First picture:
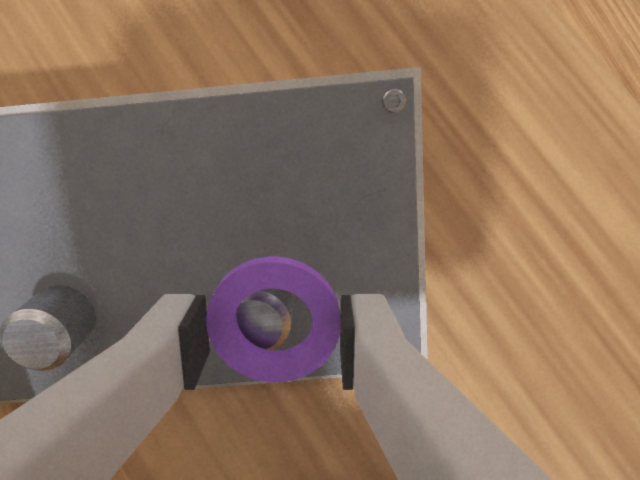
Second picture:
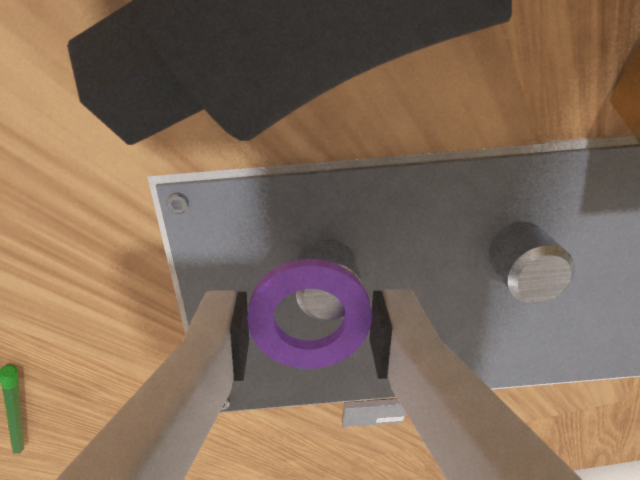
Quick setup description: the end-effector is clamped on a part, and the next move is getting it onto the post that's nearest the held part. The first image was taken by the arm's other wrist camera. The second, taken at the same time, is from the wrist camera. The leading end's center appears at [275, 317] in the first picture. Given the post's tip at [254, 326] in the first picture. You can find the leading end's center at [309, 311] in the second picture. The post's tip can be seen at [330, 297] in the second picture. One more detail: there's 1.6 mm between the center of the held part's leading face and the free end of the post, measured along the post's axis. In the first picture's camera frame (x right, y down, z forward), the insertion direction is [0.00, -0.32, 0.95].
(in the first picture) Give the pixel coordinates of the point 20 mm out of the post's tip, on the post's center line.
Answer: [242, 370]

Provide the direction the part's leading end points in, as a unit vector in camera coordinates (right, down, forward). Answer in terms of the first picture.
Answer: [0.00, -0.32, 0.95]

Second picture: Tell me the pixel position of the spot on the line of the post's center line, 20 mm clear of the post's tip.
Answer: [335, 343]

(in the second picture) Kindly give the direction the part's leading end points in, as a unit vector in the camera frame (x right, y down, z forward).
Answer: [-0.04, -0.44, 0.90]

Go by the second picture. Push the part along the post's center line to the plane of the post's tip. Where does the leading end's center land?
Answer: [309, 308]

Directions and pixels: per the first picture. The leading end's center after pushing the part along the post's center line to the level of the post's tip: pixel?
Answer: [275, 314]

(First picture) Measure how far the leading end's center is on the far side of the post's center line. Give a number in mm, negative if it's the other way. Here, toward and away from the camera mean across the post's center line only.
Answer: -4.7

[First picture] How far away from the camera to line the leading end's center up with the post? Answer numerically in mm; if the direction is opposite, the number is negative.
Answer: 4.7

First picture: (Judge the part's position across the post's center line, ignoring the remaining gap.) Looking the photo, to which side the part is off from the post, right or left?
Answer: Right

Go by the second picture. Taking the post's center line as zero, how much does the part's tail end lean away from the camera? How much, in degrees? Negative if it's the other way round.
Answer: 0

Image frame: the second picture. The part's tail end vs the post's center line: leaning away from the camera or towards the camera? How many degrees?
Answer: 0 deg
